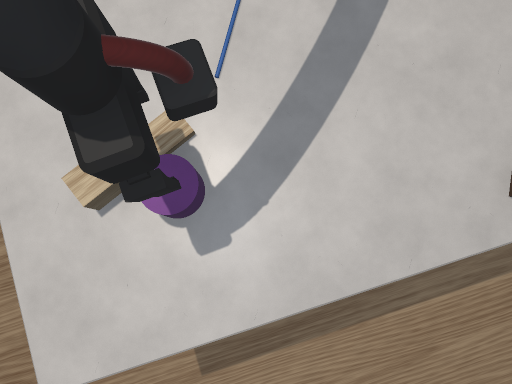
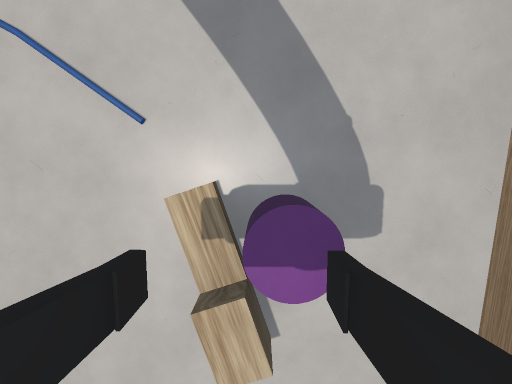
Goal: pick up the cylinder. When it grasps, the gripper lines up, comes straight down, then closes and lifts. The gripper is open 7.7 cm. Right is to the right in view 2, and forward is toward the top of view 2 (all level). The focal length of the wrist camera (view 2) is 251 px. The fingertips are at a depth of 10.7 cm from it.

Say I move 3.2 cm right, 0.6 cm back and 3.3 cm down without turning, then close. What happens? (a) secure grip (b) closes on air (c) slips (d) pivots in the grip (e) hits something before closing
b
